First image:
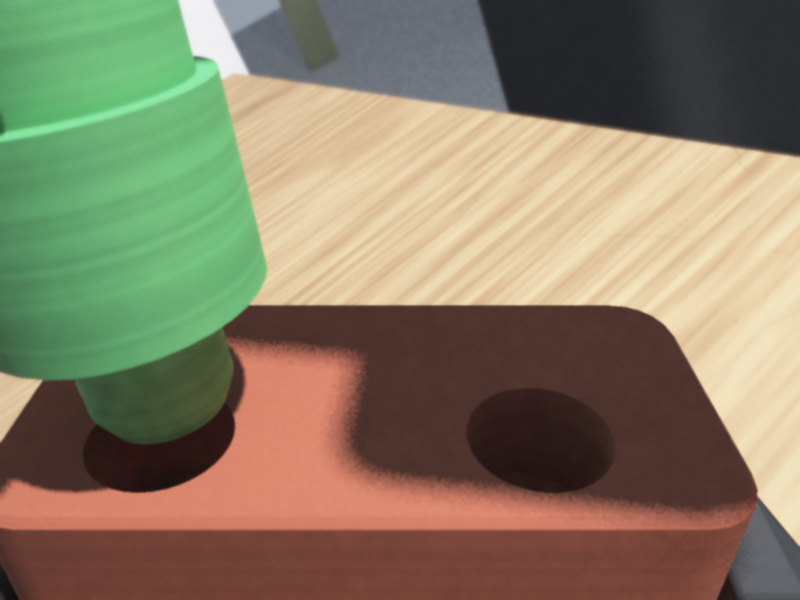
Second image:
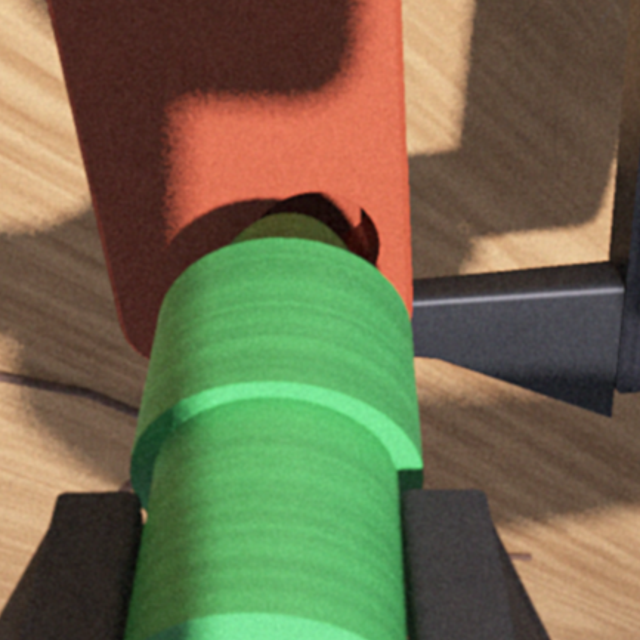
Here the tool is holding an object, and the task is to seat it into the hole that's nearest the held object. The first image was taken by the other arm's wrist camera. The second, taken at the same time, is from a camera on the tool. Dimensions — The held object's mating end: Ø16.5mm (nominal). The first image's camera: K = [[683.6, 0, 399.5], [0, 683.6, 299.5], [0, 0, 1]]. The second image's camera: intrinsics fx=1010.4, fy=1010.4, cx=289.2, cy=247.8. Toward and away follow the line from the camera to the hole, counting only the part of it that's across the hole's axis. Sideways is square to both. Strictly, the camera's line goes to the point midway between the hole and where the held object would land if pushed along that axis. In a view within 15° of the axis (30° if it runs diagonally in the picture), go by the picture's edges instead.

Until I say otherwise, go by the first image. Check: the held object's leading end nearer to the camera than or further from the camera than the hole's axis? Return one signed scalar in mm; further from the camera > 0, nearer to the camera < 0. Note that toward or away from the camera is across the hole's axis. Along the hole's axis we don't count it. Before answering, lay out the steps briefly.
The first image: tip at [170, 404], hole at [161, 435]
The second image: tip at [289, 254], hole at [315, 247]
Let g be the gap along the axis, d the offset away from the first image's camera, and s the offset to the right in the first image
s ≈ 1.8 mm
In the first image it looks 3.2 mm out along the axis: 0.75 g + 0.66 d - 0.01 s = 3.2
In the second image it looks -3.4 mm across the axis (right is positive): -0.88 d - 0.47 s = -3.4
Solving: g = 1.7 mm, d = 2.9 mm
=> +2.9
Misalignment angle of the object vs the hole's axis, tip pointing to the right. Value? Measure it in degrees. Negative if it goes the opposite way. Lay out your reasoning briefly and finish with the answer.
Tip at [170, 404]
30 mm back along its center line: [79, 160]
If it were straight, that would be at [110, 162]
The difference has a component of 30.2 px to the left
At about 11.4 px/mm, that's 30.2 / 11.4 = 2.6 mm
Its tail end leans asin(2.6 / 30) = 5° that way, so its tip points to the right
=> +5
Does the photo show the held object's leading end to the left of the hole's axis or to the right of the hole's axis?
right
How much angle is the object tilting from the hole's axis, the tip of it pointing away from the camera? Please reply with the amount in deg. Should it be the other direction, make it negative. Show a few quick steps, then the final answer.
If it were straight, the object would be seen about 51° from end-on
It's seen about 56° from end-on
Its tail end leans 56 - 51 = 5° further from the camera, so its tip points nearer to the camera
=> -5
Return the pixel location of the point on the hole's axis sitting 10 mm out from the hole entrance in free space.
[143, 367]
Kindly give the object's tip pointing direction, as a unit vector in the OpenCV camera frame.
[0.11, 0.85, 0.51]
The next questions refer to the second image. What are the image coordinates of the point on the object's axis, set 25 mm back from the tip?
[281, 399]
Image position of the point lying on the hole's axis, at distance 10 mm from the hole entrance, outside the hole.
[316, 291]
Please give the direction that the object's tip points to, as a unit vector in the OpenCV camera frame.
[0.04, -0.63, 0.78]
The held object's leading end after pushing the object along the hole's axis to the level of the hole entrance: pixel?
[289, 247]
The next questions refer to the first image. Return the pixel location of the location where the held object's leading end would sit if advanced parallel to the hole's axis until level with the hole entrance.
[172, 415]
